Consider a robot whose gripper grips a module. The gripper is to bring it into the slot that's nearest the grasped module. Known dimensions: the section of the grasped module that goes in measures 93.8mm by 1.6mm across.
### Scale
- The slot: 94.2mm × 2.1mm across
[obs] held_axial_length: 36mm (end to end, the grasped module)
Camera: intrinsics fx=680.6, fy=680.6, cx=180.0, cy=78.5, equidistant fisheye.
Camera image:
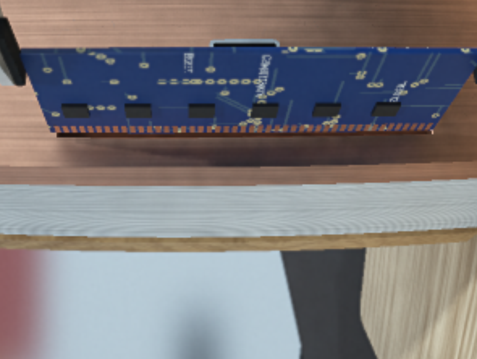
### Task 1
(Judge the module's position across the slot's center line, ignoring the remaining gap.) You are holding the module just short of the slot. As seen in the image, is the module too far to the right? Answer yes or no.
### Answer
No
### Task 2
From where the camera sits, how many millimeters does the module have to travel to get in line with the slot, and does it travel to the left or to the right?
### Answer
1 mm, to the right
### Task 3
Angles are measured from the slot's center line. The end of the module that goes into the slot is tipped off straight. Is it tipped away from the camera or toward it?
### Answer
toward
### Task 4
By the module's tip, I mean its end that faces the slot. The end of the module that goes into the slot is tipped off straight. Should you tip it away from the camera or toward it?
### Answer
away
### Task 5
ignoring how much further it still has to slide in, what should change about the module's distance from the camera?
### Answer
make it farther
